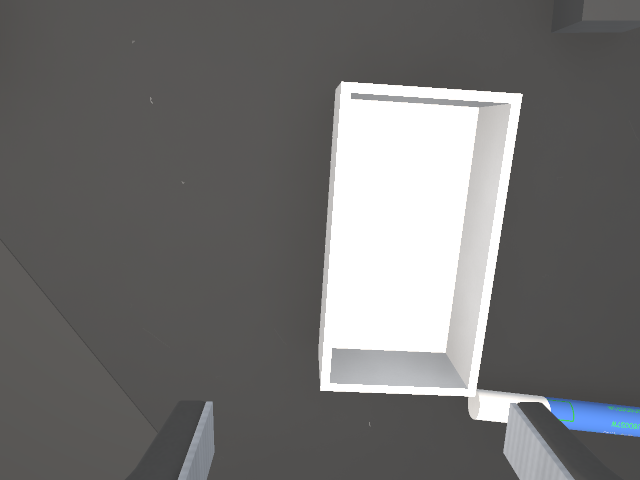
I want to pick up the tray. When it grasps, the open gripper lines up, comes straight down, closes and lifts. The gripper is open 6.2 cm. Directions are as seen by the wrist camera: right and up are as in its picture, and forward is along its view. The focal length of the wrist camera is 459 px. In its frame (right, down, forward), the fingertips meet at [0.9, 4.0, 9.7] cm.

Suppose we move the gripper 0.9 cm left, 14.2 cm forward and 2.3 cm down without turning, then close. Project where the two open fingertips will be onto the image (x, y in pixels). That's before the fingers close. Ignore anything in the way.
[259, 360] and [378, 361]

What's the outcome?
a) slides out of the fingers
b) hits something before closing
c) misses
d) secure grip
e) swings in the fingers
b

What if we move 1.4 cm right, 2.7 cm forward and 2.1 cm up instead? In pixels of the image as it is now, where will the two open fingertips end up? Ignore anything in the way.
[289, 307] and [517, 309]

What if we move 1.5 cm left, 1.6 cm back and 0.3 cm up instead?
[108, 448] and [459, 448]

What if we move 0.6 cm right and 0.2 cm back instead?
[240, 430] and [537, 430]

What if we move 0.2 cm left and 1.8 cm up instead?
[205, 339] and [498, 342]

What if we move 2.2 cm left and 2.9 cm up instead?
[110, 289] and [404, 293]

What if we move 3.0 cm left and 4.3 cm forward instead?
[146, 369] and [350, 370]
